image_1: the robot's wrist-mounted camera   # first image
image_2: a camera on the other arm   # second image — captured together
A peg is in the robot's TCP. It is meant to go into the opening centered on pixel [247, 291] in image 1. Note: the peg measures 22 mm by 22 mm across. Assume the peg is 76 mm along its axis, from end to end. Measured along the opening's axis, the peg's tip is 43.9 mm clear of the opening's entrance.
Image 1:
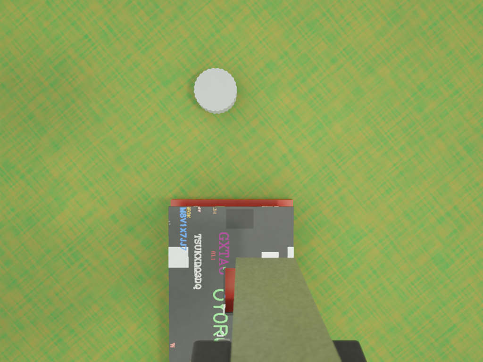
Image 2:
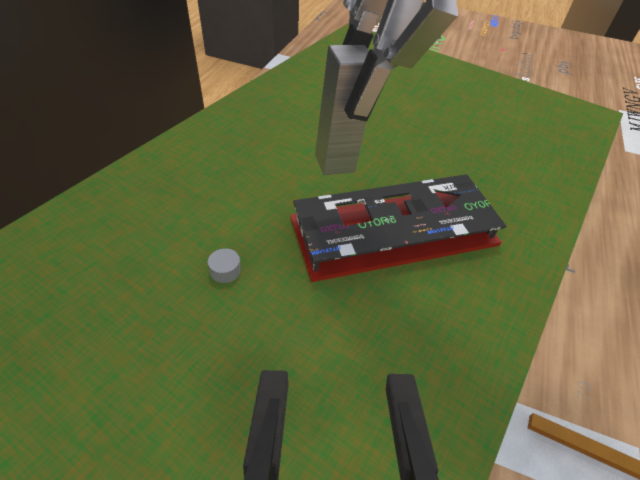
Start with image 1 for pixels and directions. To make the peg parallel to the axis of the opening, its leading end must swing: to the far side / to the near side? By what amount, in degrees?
Far side, 3.2°
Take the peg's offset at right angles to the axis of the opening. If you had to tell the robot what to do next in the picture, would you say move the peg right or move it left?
I'd say move it left.
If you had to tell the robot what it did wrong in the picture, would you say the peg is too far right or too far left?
I'd say it's too far right.
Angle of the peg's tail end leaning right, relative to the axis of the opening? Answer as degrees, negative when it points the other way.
-0.7
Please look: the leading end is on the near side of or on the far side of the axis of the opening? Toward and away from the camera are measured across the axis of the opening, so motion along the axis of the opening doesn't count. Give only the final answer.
Near side
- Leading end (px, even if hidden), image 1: (265, 285)
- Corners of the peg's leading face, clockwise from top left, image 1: (237, 258), (292, 258), (292, 311), (237, 311)
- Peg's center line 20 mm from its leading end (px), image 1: (268, 308)
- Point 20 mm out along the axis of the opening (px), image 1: (248, 306)
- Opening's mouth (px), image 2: (354, 212)
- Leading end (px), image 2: (334, 164)
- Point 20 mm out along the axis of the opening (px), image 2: (357, 192)
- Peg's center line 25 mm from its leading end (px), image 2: (339, 132)
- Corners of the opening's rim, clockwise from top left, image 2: (335, 204), (363, 199), (373, 220), (344, 225)
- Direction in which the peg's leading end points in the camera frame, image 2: [-0.11, 0.67, 0.74]
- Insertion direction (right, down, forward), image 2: [-0.05, 0.66, 0.75]
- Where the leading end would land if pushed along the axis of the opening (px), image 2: (330, 210)
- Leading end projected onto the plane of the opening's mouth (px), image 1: (259, 256)
